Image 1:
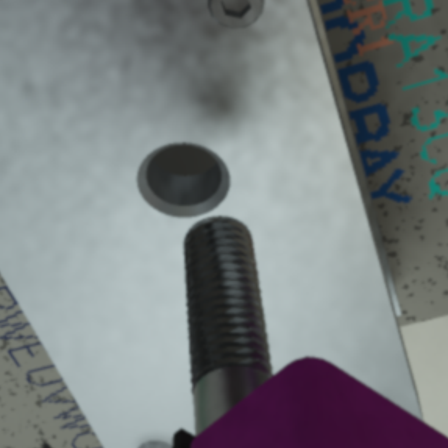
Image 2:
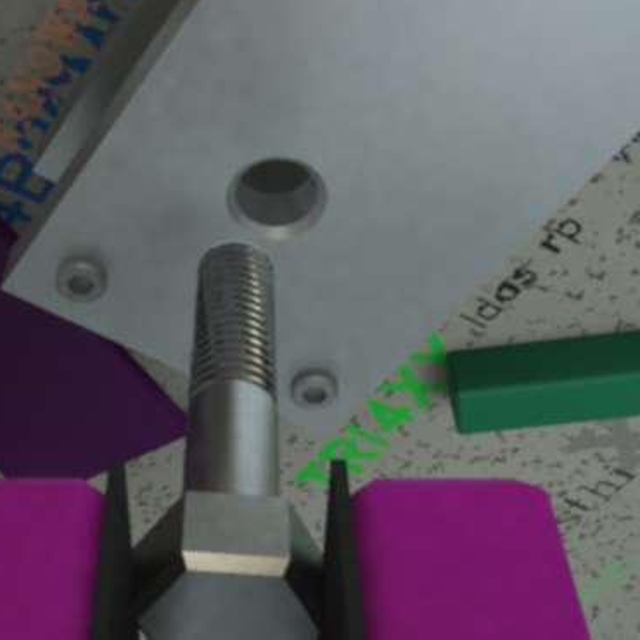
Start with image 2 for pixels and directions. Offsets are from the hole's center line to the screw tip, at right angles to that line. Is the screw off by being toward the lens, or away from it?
Toward the lens, 1.4 mm.
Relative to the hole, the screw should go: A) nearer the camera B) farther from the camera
B
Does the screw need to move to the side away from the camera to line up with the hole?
Yes
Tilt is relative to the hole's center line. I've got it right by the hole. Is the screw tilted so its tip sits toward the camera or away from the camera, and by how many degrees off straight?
Tip away from the camera, 5°
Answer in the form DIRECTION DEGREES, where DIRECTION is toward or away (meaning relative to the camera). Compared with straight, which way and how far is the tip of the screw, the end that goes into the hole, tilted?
away 5
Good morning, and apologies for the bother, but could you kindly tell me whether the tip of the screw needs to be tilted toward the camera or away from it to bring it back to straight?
Toward
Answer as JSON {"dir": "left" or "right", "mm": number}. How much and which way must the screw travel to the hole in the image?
{"dir": "right", "mm": 3.6}
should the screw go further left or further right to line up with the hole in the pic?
further right
